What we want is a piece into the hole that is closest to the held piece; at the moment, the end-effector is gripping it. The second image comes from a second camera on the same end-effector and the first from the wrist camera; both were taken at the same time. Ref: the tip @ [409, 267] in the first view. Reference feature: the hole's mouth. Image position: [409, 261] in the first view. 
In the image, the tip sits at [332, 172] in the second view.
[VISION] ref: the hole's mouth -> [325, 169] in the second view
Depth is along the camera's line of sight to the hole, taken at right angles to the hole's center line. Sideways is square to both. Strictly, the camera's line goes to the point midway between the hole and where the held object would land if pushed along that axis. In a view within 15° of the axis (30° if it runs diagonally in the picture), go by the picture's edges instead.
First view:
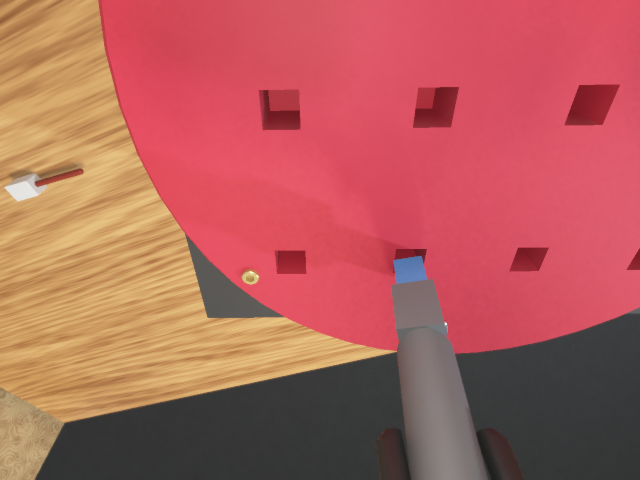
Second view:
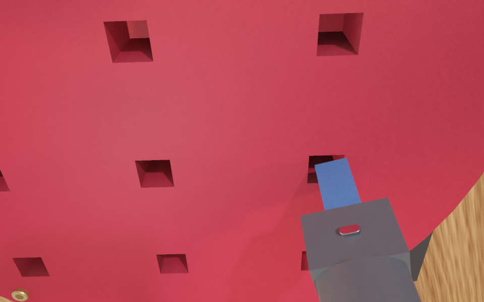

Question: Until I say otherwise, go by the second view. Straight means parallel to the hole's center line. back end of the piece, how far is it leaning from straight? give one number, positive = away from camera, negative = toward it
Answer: +5°
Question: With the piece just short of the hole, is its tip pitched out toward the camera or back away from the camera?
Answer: Out toward the camera
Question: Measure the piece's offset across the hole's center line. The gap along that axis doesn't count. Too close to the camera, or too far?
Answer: Too far.
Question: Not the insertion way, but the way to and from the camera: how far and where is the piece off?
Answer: 1 mm too far from the camera
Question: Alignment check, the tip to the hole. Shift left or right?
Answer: left
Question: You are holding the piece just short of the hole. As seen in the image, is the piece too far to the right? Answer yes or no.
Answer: Yes
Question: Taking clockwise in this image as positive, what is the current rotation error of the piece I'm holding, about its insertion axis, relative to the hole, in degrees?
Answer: -15°
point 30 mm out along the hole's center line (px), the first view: [436, 339]
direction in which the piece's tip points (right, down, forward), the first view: [0.09, -0.57, 0.82]
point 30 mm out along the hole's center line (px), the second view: [350, 256]
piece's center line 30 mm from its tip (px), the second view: [359, 269]
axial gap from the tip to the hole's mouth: 1 mm
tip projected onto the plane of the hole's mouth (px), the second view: [331, 169]
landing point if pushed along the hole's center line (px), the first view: [408, 265]
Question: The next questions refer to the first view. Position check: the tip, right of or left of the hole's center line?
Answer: left
